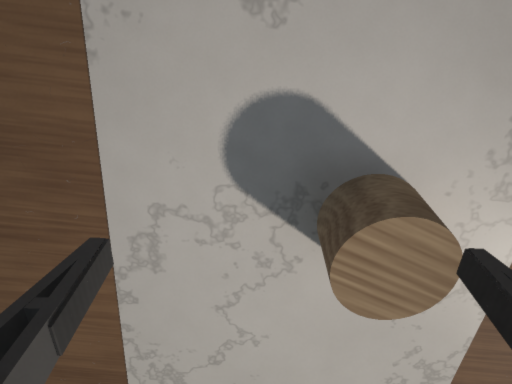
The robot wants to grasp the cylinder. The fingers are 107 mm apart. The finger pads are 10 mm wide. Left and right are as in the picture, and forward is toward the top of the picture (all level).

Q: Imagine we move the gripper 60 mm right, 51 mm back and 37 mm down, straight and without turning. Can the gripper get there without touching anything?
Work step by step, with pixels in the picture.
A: Path of the gripper's tip: (286, 255) to (408, 296)
Height above the table: 94 mm to 57 mm
Nothing is in the way.
Answer: Yes
